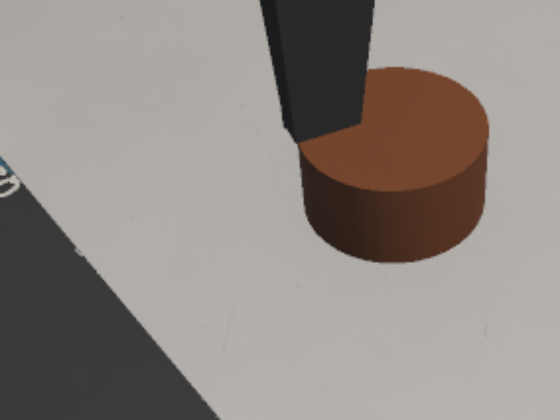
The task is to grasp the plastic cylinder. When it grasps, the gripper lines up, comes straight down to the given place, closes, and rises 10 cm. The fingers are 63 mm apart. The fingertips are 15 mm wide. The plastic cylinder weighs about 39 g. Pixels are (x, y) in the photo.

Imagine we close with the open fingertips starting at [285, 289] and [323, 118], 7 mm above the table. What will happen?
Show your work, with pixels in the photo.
Way in: clear.
The fingers overlap it by 17 mm from their tips.
They meet a corner or a slope.
That's too steep for friction to hold.
Answer: It slips out as the fingers close.
